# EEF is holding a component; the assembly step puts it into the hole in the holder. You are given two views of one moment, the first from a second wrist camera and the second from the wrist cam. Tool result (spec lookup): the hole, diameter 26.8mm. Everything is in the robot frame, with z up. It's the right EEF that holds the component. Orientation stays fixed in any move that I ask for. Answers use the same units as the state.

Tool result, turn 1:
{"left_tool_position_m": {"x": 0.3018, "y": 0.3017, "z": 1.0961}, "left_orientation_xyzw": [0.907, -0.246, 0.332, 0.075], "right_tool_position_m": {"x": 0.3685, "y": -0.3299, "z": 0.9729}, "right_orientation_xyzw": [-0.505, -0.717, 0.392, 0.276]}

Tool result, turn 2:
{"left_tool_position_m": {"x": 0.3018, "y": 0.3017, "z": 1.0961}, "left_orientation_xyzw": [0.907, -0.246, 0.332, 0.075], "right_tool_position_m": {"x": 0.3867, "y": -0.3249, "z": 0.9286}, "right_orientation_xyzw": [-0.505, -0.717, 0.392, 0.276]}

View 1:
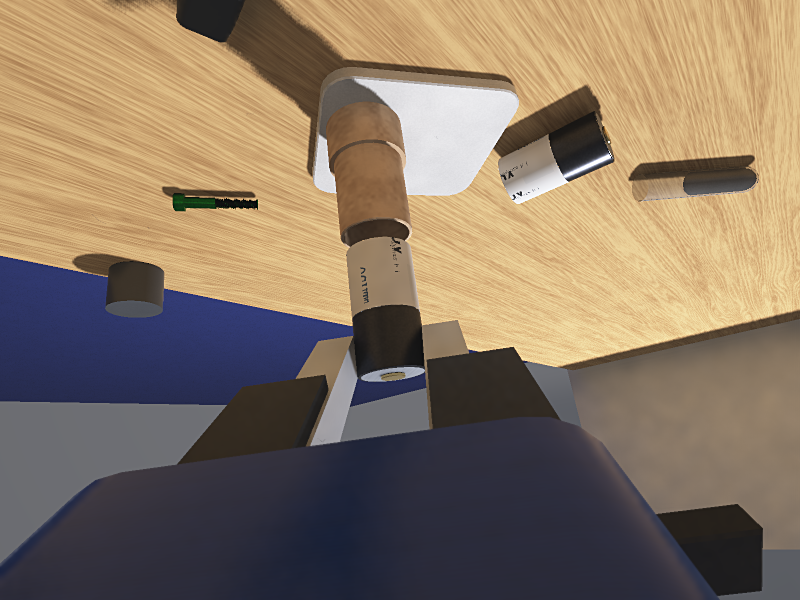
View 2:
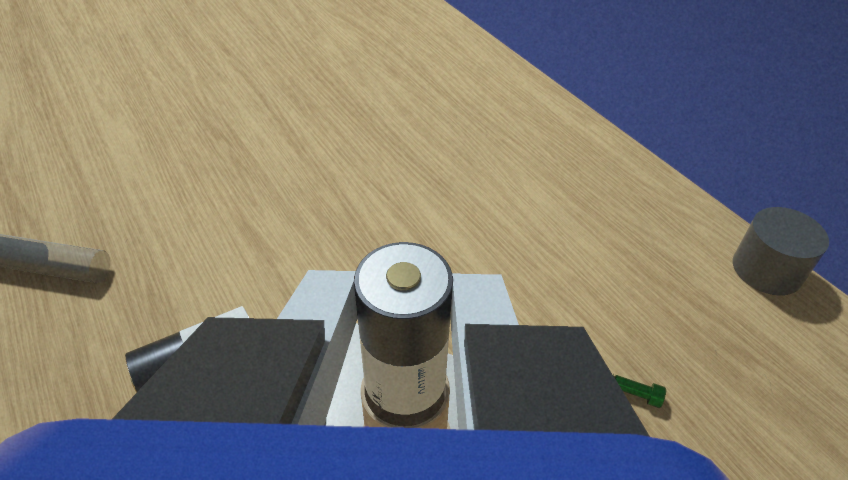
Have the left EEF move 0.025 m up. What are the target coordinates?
{"x": 0.3018, "y": 0.3017, "z": 1.1211}

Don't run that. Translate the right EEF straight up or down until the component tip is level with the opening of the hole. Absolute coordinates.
{"x": 0.3867, "y": -0.3249, "z": 0.9216}
